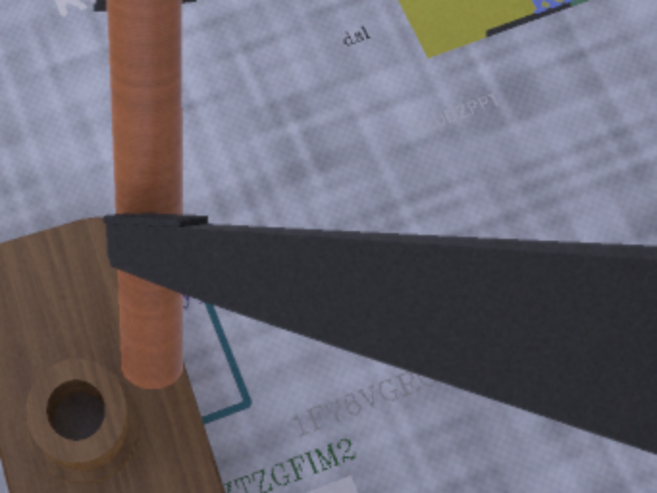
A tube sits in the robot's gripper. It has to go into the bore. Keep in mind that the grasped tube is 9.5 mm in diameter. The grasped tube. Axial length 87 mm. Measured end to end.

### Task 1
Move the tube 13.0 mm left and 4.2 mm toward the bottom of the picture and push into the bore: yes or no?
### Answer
No. Swing the tube's top 34.3° toward the bottom of the picture, pivoting on its leading end. Then make that move, and slide it straight in.
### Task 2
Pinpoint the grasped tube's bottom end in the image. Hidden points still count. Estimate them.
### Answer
(152, 365)
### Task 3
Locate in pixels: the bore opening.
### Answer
(75, 409)
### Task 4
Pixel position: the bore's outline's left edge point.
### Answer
(46, 410)
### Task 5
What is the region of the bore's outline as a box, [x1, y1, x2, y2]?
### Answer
[46, 379, 105, 440]
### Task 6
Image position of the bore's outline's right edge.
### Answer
(105, 409)
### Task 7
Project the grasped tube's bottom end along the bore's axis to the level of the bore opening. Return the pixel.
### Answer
(152, 383)
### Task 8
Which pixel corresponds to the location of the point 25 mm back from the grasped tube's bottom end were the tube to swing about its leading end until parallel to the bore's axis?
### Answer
(152, 338)
